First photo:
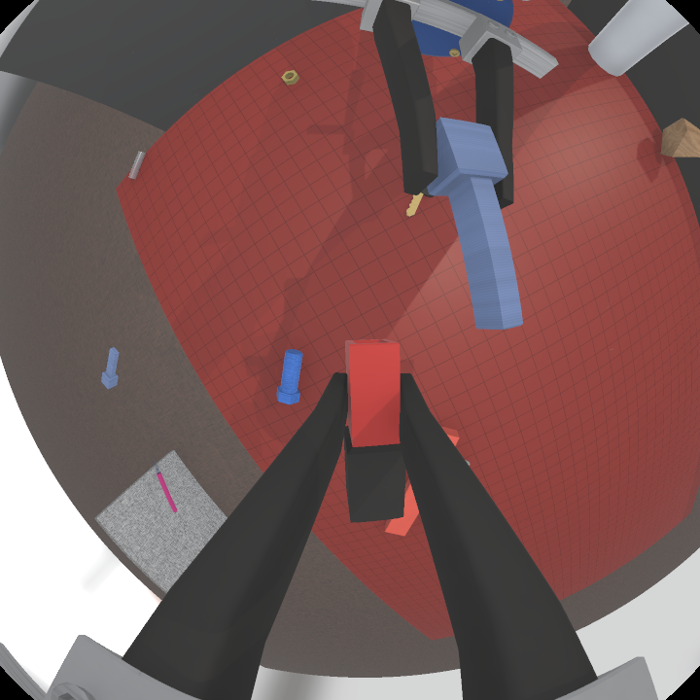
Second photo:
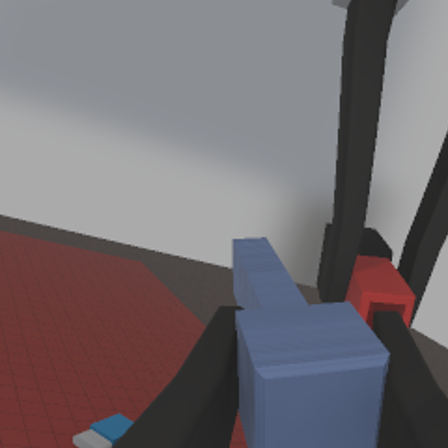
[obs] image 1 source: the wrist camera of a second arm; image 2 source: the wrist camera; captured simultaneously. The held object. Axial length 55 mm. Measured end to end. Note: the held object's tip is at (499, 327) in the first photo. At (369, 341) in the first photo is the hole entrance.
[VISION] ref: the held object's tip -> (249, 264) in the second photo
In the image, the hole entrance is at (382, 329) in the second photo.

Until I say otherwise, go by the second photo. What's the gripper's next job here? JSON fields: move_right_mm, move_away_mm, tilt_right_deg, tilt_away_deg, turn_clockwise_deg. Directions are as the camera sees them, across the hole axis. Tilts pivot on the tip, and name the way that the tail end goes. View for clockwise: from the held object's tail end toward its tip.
{"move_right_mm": 23.3, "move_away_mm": 25.8, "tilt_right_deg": -8, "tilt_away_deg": -3, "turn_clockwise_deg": 7}
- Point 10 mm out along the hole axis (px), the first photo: (368, 304)
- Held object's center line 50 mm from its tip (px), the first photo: (456, 148)
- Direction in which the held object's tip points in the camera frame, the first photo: [0.19, 0.98, 0.11]
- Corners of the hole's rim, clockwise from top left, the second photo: (370, 301), (406, 304), (394, 355), (359, 353)
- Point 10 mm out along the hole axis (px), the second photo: (392, 350)
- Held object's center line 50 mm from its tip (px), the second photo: (312, 399)
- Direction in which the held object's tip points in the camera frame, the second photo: [-0.18, -0.34, 0.92]
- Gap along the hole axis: 3.3 mm
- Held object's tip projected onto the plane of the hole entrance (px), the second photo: (248, 258)
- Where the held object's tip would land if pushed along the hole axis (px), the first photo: (499, 340)
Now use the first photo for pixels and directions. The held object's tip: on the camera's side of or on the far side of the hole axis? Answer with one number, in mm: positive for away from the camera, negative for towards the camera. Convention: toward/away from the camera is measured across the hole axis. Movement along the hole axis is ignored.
-1.7
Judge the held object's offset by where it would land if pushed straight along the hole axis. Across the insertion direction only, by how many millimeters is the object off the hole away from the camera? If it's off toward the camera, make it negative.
-1.7 mm
